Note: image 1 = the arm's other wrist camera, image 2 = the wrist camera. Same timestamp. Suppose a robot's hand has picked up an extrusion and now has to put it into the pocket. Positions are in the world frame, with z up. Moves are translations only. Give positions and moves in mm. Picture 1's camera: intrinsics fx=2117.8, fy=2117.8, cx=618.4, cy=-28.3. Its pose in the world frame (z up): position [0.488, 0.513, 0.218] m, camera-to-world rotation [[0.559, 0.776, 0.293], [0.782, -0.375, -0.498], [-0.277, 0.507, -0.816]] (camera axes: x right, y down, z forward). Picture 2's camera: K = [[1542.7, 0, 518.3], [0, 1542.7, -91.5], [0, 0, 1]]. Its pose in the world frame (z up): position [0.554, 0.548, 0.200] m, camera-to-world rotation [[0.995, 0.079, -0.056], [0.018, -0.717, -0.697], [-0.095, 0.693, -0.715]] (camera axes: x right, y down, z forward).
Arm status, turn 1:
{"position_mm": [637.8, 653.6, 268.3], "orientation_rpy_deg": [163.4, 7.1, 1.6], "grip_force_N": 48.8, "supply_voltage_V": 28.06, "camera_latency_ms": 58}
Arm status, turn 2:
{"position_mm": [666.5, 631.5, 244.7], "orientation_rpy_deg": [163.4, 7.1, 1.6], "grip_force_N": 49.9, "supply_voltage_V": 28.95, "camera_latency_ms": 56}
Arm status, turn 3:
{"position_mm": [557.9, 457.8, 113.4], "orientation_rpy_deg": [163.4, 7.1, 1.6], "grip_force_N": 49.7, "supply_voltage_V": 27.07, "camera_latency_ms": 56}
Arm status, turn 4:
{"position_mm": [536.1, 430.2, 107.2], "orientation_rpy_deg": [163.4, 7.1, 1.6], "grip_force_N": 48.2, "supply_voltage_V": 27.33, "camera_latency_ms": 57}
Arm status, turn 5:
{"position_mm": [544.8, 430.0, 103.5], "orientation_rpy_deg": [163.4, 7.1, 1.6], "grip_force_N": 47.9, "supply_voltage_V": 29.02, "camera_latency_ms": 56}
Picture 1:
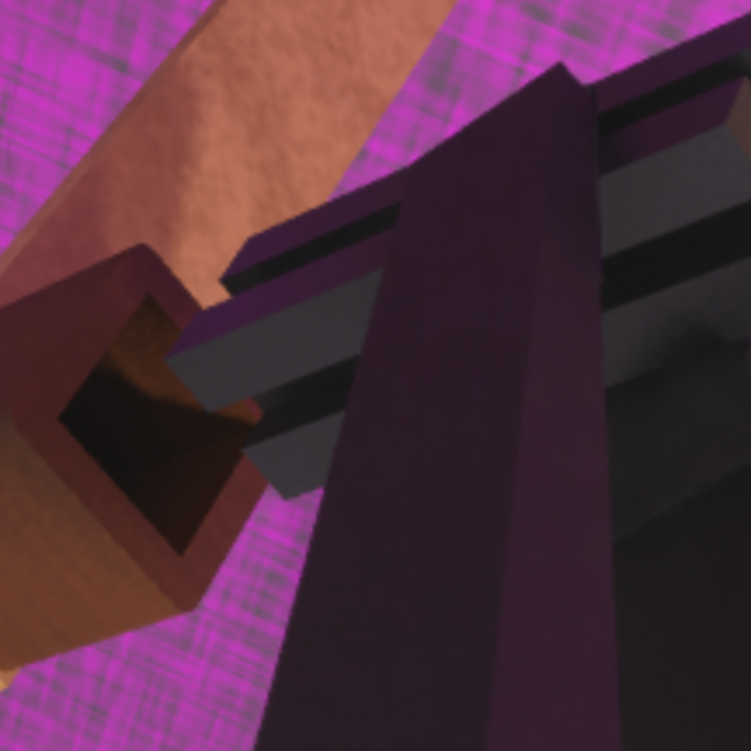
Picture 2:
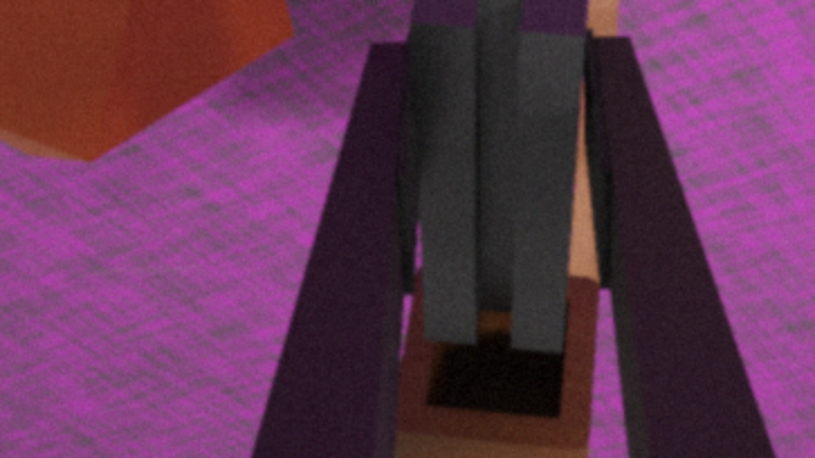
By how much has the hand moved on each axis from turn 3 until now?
[-13.1, -27.8, -9.9]

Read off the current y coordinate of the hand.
430.0

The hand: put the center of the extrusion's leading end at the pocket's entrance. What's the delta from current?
[0.2, -10.6, 2.0]

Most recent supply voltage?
29.02 V
